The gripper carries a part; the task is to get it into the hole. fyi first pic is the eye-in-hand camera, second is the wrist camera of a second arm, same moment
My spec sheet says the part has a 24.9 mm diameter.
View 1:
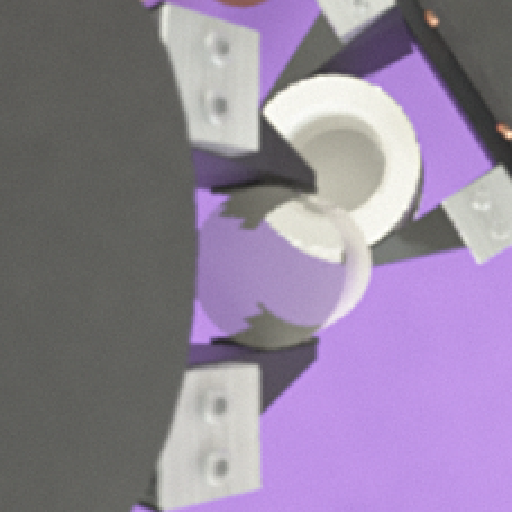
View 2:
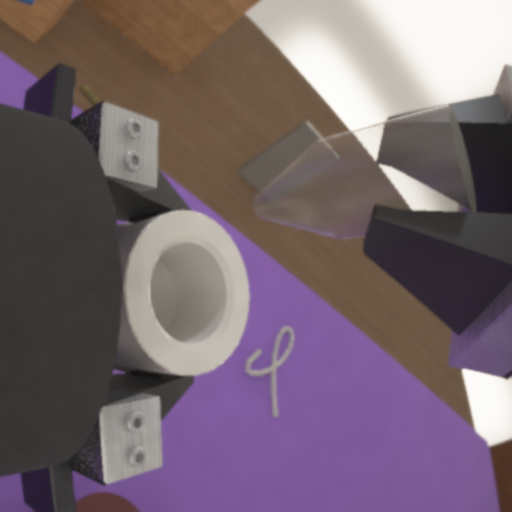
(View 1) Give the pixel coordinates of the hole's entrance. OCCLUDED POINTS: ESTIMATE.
(331, 160)
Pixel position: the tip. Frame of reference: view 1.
(328, 260)
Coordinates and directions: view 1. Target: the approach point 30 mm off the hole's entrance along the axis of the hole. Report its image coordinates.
(315, 135)
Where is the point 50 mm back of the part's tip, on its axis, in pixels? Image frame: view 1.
(273, 266)
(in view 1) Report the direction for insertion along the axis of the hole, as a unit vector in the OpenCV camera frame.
[0.09, 0.10, 0.99]
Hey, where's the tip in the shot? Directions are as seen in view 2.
(260, 207)
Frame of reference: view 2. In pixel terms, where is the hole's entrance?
(195, 292)
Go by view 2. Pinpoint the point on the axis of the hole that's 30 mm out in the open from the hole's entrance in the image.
(286, 283)
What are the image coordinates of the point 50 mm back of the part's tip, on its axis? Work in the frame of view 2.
(443, 164)
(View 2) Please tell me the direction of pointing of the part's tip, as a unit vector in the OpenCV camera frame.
[-0.75, 0.12, 0.65]
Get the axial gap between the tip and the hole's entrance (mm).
14 mm
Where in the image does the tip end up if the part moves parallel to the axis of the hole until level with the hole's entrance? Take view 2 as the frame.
(223, 216)
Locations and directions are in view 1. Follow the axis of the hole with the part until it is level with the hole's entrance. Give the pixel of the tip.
(334, 262)
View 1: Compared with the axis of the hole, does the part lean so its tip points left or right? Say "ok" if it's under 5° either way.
ok
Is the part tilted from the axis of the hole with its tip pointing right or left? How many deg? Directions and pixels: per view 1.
Right, 3°
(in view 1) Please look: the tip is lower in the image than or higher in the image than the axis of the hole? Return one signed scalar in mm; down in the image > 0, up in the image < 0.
+25
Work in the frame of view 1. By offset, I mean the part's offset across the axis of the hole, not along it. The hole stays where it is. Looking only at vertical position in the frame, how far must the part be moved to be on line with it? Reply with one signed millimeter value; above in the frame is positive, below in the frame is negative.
+25 mm
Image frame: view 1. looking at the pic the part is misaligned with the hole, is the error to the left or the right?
to the right
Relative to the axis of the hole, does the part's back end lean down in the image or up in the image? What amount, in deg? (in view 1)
Down, 4°
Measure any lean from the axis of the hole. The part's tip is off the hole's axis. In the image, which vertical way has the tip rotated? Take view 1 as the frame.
Up
